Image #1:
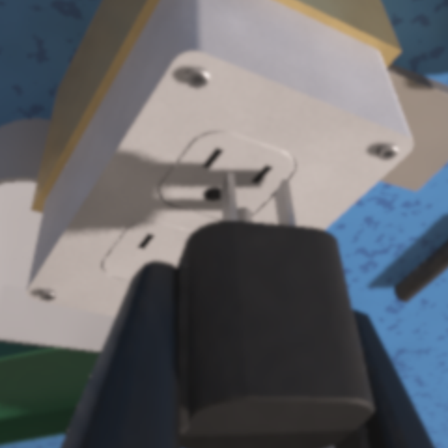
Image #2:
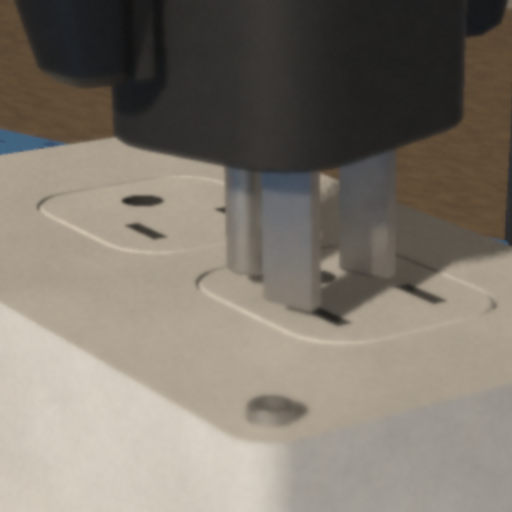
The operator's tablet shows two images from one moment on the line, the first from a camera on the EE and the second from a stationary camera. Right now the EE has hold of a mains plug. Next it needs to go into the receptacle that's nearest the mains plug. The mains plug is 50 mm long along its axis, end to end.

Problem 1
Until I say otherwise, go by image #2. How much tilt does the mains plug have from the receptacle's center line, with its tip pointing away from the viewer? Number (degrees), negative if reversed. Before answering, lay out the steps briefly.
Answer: If it were straight, the mains plug would be seen about 72° from end-on
It's seen about 72° from end-on
Its back end leans 72 - 72 = 0°
Final answer: 0
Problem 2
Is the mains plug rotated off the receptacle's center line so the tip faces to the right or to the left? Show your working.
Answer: Tip at (291, 280)
20 mm back along its center line: (289, 93)
If it were straight, that would be at (295, 93)
The difference has a component of 5.7 px to the left
At about 9.84 px/mm, that's 5.7 / 9.84 = 0.6 mm
Its back end leans asin(0.6 / 20) = 2° that way, so its tip points to the right
Final answer: Right
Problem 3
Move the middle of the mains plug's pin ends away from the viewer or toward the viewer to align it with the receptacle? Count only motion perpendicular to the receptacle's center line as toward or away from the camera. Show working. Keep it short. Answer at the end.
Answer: Image #2: tip at (291, 280), receptacle at (344, 291)
Image #1: tip at (248, 197), receptacle at (226, 179)
Let g be the gap along the axis, d the offset away from image #2's camera, and s the offset to the right in image #2
s ≈ -5.6 mm
In image #2 it looks 1.0 mm out along the axis: 0.95 g + 0.32 d = 1.0
In image #1 it looks 4.8 mm across the axis (right is positive): -0.93 d - 0.36 s = 4.8
Solving: g = 2.1 mm, d = -3.0 mm
Final answer: Away
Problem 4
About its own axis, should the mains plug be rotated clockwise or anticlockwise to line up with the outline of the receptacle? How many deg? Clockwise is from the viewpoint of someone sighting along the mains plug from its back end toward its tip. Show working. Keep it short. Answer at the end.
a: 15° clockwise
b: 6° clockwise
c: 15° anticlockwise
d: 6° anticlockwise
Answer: Across its tip, its midline runs from (232, 266) to (353, 295)
Matched to the receptacle, that would run from (247, 261) to (338, 300)
So it's rolled about 15° anticlockwise
Final answer: a
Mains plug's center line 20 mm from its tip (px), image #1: (256, 275)
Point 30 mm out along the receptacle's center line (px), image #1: (234, 300)
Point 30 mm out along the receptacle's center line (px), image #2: (352, 10)
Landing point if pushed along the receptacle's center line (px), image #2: (291, 299)
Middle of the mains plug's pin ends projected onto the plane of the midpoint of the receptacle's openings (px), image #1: (247, 189)
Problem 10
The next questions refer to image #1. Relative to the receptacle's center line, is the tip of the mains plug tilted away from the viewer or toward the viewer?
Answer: Toward
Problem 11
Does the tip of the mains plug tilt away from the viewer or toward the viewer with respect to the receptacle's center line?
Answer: Toward
